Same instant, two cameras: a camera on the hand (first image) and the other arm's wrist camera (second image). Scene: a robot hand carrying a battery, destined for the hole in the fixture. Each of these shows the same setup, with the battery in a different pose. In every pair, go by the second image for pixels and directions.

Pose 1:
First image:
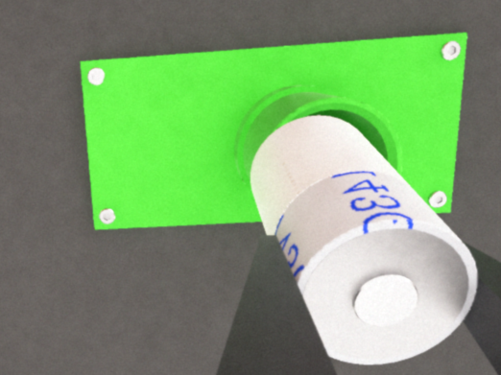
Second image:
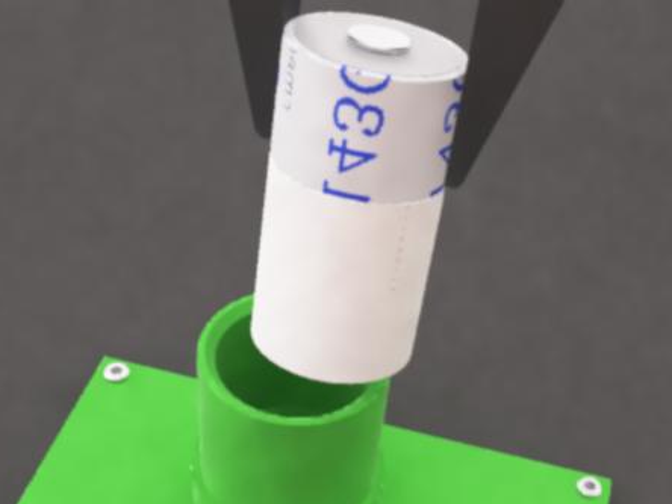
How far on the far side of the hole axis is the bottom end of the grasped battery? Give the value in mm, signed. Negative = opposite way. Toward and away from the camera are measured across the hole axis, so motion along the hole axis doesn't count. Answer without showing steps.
-2
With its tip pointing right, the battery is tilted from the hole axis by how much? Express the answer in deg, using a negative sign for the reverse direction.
-3
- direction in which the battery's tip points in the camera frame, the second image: [-0.19, 0.79, 0.59]
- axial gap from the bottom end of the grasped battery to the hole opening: 7 mm

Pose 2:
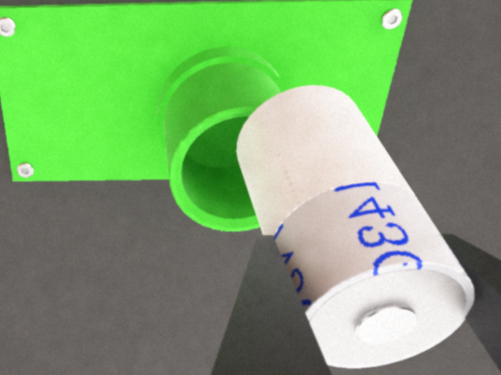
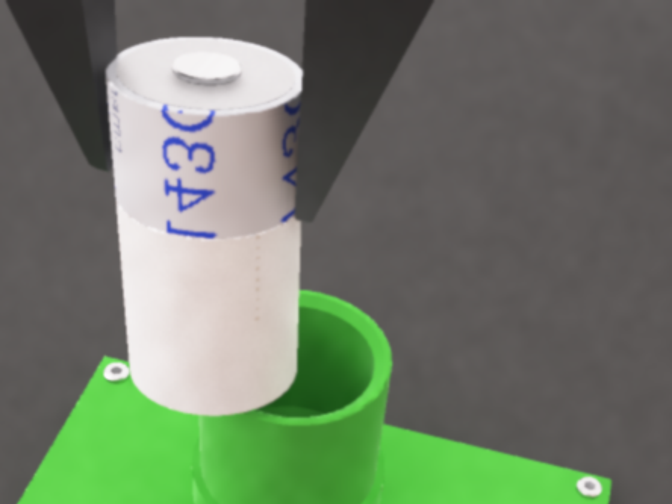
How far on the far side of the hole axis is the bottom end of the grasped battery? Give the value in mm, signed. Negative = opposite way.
-8
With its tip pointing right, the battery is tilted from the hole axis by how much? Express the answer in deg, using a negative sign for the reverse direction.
1
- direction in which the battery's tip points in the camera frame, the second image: [-0.10, 0.77, 0.63]
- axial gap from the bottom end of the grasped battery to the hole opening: 3 mm

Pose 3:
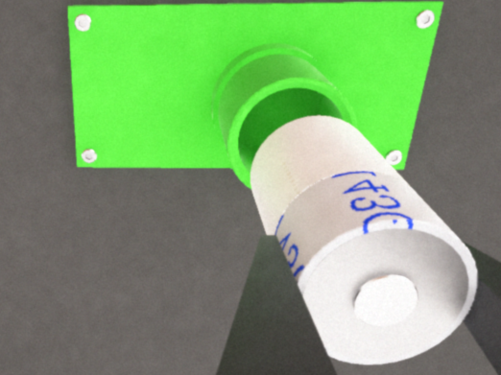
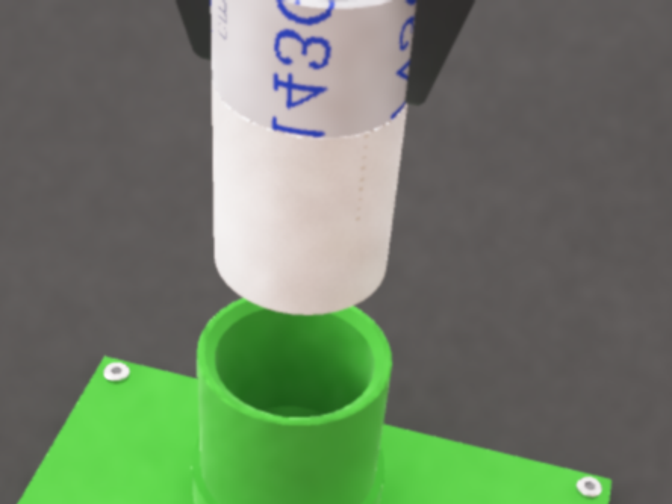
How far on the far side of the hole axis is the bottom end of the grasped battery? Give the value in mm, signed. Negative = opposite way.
0
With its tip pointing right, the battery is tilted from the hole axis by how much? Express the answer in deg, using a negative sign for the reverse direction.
0
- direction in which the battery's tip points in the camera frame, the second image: [-0.14, 0.65, 0.74]
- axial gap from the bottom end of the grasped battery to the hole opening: 25 mm

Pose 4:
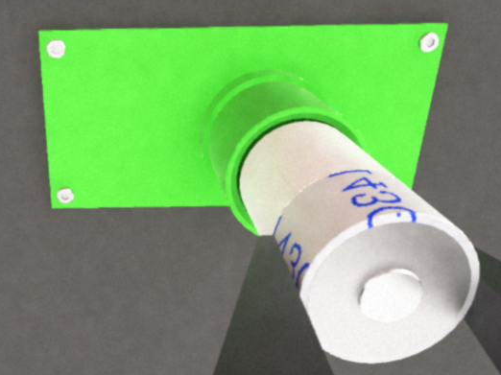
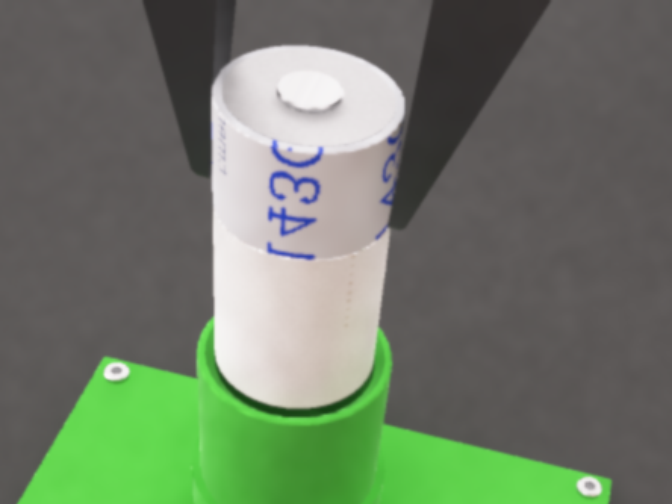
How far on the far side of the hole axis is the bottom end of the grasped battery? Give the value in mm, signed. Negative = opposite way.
0
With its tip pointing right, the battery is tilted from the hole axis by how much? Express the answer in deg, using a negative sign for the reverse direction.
0
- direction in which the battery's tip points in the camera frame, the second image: [-0.14, 0.66, 0.74]
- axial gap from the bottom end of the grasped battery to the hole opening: 0 mm

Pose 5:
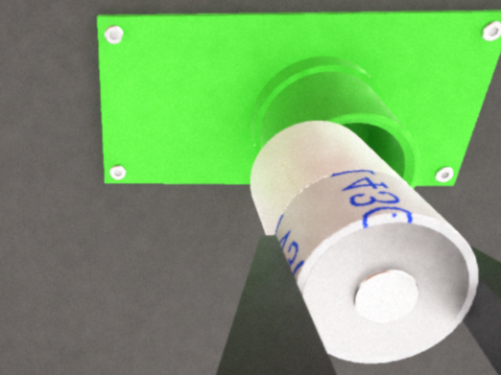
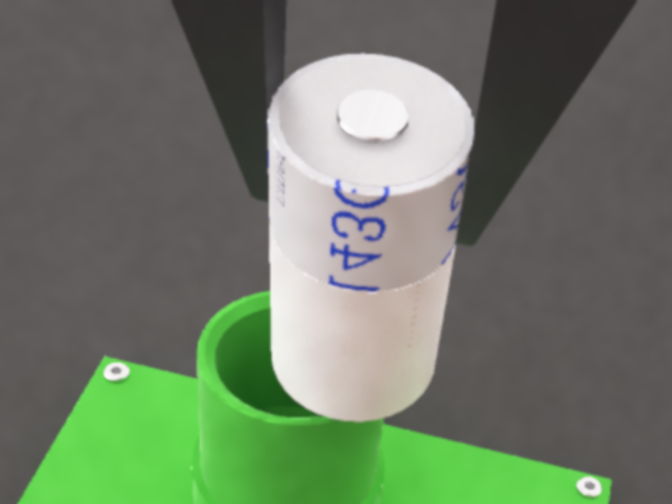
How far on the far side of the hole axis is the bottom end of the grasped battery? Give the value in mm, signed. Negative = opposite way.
-7
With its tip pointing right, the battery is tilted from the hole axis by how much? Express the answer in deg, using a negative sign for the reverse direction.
1
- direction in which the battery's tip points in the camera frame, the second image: [-0.11, 0.55, 0.83]
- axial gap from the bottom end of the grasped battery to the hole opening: 7 mm
